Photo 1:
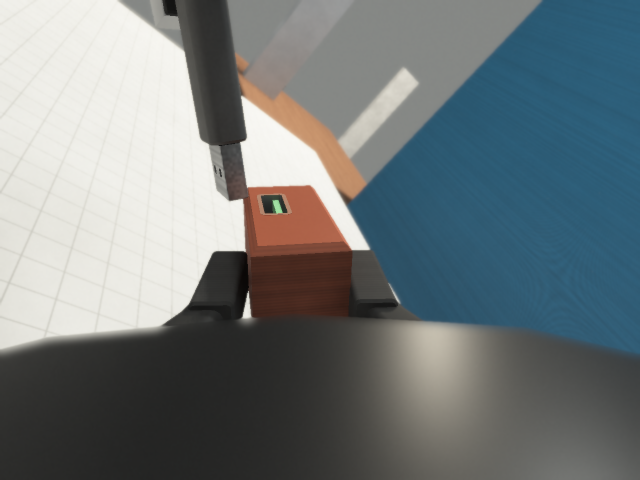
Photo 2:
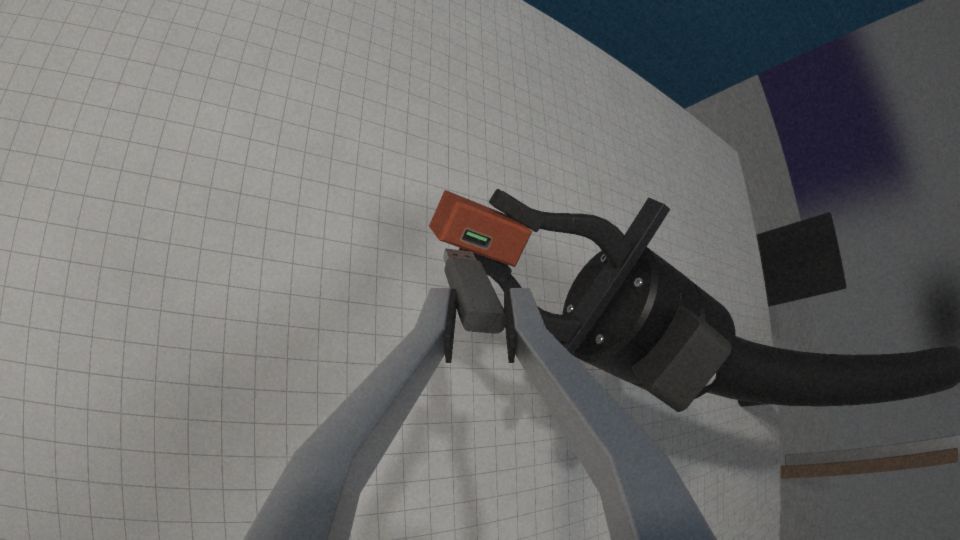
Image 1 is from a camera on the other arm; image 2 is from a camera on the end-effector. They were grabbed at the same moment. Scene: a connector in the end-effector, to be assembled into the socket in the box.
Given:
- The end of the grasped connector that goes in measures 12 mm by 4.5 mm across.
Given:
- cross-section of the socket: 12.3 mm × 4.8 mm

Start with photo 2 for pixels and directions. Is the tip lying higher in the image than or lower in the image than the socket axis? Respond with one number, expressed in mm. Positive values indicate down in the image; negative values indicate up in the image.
5.7
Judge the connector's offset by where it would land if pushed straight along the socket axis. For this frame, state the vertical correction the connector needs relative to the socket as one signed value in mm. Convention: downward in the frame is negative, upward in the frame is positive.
+5.7 mm
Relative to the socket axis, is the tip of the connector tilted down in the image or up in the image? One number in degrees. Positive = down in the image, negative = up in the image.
-4
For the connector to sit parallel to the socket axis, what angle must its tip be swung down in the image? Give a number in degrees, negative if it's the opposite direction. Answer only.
4
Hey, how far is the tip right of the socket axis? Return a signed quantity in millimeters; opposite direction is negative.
-8.5
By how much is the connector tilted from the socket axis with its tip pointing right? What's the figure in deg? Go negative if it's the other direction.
6
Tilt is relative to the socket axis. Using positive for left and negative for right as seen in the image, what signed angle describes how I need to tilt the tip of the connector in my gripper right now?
6°
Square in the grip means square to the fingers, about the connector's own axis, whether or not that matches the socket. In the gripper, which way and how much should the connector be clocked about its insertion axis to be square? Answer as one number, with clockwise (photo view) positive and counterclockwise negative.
-13°
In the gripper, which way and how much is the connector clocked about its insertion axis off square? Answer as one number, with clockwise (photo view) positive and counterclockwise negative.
13°
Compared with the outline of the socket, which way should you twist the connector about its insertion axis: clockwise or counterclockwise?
Twist it clockwise.
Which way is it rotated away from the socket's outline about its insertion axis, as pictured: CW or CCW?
CCW
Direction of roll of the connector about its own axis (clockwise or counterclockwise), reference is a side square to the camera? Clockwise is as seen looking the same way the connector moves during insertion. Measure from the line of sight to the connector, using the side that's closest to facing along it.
clockwise
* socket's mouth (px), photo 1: (273, 203)
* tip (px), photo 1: (232, 194)
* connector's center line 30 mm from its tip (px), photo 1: (208, 50)
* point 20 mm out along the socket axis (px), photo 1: (272, 109)
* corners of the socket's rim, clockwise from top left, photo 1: (260, 195), (281, 194), (288, 213), (264, 214)
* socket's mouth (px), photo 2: (476, 239)
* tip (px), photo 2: (457, 254)
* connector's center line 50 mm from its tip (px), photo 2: (483, 318)
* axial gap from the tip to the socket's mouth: 0.8 mm
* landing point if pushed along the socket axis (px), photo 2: (457, 254)
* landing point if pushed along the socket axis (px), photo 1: (232, 197)
